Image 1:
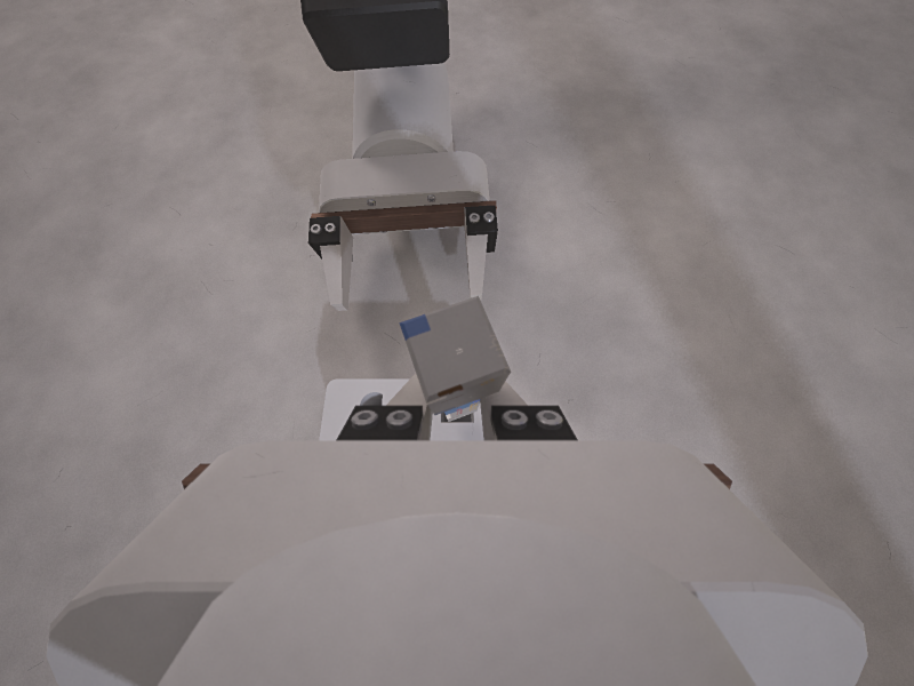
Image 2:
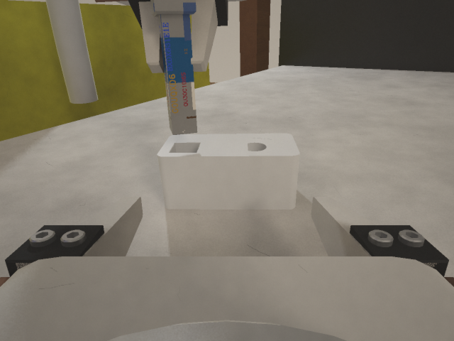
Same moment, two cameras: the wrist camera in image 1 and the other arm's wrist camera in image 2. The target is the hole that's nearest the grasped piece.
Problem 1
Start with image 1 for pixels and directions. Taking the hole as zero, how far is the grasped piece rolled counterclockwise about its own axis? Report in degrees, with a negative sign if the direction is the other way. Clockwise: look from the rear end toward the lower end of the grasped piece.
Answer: 20
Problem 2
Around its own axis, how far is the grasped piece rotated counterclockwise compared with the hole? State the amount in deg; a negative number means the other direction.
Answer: 20
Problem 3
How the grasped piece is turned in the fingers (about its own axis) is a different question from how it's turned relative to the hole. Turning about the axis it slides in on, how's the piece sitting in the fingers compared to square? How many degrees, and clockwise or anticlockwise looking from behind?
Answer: 20 degrees anticlockwise
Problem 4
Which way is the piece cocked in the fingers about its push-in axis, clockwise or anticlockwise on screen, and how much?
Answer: anticlockwise, 20°
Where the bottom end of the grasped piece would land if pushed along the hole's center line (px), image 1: x=457, y=406
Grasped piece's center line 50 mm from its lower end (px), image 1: x=455, y=379
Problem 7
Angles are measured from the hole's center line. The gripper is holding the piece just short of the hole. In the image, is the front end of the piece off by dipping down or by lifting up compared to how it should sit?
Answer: up
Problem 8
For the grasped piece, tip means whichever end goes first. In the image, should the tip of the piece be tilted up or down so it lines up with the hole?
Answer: down
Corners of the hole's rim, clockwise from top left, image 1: x=441, y=390, x=472, y=390, x=473, y=422, x=440, y=422
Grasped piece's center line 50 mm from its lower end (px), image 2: x=175, y=35
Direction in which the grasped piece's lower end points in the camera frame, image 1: [0.01, 0.31, 0.95]
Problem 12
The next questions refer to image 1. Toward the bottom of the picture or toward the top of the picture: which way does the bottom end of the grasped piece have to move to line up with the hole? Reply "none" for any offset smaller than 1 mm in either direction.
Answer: none
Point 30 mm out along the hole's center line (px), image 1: x=456, y=393
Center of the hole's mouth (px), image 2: x=185, y=147
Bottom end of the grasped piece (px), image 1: x=457, y=402
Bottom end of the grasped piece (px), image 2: x=183, y=130
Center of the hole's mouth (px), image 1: x=457, y=406
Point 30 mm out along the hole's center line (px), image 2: x=180, y=96
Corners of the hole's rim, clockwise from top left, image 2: x=175, y=142, x=200, y=142, x=196, y=152, x=169, y=152
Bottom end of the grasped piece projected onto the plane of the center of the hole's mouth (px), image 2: x=184, y=147
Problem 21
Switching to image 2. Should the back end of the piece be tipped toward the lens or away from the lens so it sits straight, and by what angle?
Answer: Toward the lens, 2°
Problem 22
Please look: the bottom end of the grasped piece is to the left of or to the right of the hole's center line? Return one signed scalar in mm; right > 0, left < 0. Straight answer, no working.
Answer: 0
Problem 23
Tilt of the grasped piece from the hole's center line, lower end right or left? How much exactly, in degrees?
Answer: Left, 1 degree
